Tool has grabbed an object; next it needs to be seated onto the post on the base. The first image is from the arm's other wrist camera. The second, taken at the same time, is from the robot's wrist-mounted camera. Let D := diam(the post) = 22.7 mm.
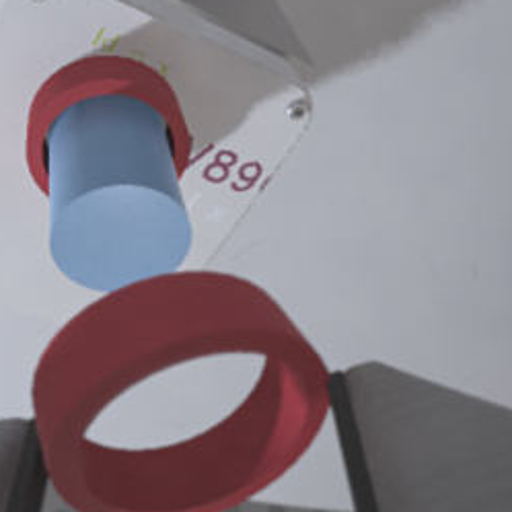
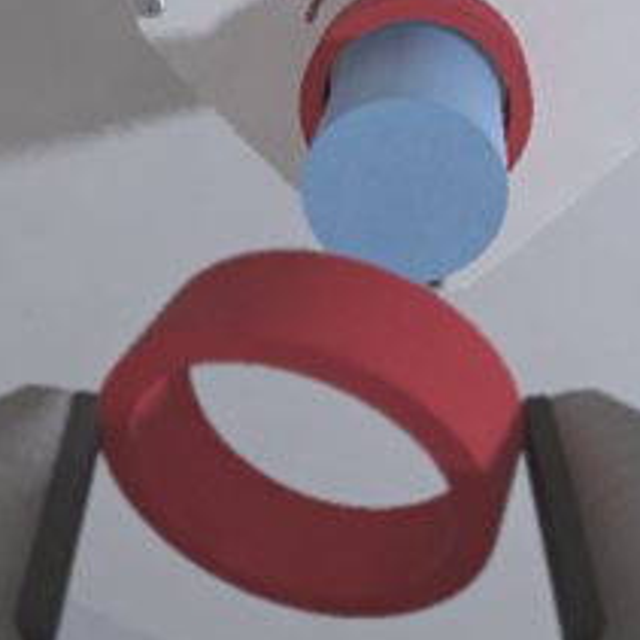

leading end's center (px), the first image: x=165, y=378
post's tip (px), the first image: x=121, y=242
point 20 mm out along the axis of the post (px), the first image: x=135, y=337
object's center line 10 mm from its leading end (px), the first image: x=195, y=437
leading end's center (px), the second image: x=332, y=403
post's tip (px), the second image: x=404, y=195
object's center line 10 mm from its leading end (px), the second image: x=288, y=486
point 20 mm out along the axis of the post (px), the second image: x=390, y=288
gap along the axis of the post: 31.7 mm
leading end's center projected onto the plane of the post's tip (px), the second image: x=369, y=231
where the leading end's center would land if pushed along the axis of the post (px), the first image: x=134, y=214

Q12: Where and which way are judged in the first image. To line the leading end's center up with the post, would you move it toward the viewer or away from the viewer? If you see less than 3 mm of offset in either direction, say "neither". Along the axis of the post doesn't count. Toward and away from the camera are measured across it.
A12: away

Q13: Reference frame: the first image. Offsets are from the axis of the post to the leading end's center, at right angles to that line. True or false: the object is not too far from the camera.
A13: True

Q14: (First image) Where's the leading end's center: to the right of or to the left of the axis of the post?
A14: right

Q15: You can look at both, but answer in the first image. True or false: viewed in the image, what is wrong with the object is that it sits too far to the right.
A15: True

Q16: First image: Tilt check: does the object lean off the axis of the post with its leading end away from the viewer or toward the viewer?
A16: away

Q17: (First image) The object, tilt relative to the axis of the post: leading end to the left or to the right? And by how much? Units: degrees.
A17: left, 10°

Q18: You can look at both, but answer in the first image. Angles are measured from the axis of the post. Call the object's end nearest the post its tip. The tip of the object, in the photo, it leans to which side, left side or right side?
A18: left
